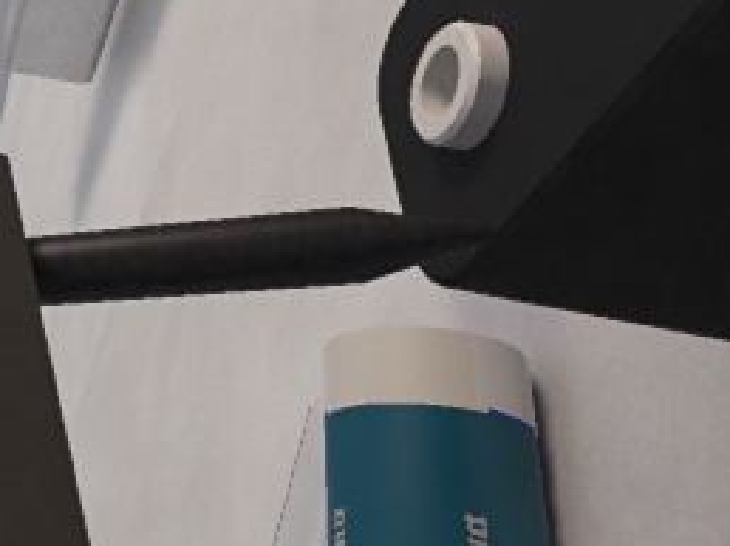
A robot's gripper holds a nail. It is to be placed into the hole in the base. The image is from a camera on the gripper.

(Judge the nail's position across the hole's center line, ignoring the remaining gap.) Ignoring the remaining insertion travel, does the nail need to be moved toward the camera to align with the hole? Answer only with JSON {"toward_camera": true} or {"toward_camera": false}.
{"toward_camera": false}
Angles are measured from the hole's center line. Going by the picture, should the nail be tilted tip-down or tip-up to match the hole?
tip-down
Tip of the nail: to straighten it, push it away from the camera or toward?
Away
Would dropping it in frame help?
No
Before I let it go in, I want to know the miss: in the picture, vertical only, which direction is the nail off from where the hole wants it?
Down
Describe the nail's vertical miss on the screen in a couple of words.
Too far down
